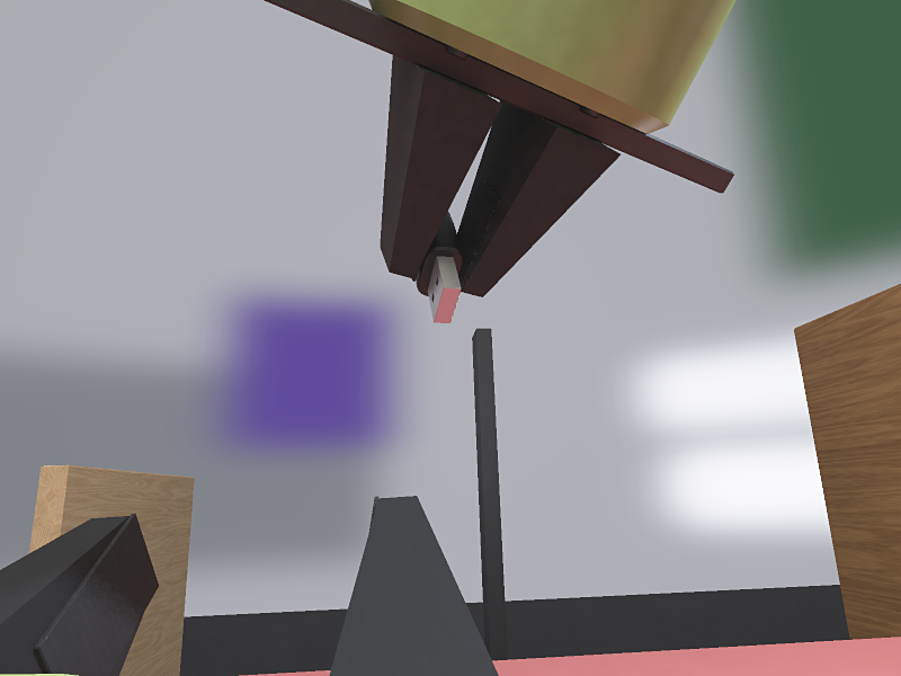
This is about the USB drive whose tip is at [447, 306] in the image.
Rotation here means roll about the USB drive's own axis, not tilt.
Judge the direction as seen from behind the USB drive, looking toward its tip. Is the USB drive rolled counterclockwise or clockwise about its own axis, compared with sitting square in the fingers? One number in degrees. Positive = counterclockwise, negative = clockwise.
-13
